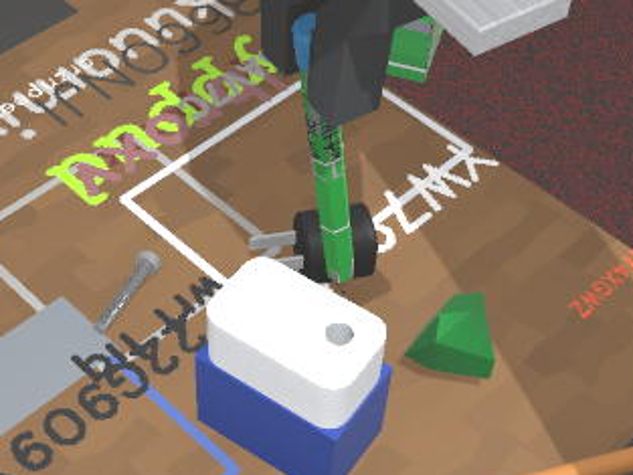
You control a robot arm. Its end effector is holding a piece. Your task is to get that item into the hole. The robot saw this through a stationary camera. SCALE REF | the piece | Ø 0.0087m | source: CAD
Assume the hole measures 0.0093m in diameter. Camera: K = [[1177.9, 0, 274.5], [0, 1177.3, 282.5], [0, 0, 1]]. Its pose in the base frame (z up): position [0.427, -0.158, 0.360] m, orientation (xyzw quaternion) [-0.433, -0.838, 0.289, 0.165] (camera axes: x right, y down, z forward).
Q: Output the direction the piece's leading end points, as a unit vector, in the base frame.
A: [-0.20, 0.02, -0.98]

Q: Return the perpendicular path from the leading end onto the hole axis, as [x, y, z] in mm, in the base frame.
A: [3.1, 1.7, 0.0]

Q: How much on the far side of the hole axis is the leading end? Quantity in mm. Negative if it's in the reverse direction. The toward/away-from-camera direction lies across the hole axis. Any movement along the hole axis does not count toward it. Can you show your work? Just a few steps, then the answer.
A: Leading end at (343,293), hole at (339,333)
Gap along the axis ≈ 16.1 mm
Pushed straight in, it lands at (339,324)
Its miss has a component of 9.0 px away from the camera
Scale that way ≈ 2.54 px/mm
Offset = 9.0 / 2.54 = 3.5 mm
Answer: 3.5

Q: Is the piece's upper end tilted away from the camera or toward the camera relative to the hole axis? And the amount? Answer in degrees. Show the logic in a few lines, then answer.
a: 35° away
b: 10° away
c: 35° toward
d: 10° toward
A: Leading end at (343,293)
50 mm back along its center line: (332,202)
If it were straight, that would be at (356,179)
The difference has a component of 23.2 px toward the camera
At about 2.69 px/mm, that's 23.2 / 2.69 = 8.6 mm
Its upper end leans asin(8.6 / 50) = 10° that way, so its leading end points away from the camera
Answer: d

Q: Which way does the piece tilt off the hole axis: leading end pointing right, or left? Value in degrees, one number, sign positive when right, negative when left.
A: 6

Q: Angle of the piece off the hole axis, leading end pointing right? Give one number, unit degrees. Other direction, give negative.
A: 6

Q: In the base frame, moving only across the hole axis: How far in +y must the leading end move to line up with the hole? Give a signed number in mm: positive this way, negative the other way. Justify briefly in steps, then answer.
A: Move right ≈ 0.0 mm, along [-0.46, 0.89, 0.00]
Move away from the camera ≈ -3.5 mm, along [-0.89, -0.46, 0.00]
y: 0.0 × 0.89 + -3.5 × -0.46 = 1.6 mm
Answer: 1.6

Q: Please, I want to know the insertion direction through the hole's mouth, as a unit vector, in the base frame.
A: [0.00, 0.00, -1.00]
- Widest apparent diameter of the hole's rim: 30 px
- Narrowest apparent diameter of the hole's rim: 24 px
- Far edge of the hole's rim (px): (340,322)
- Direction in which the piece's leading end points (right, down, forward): [0.11, 0.49, 0.86]
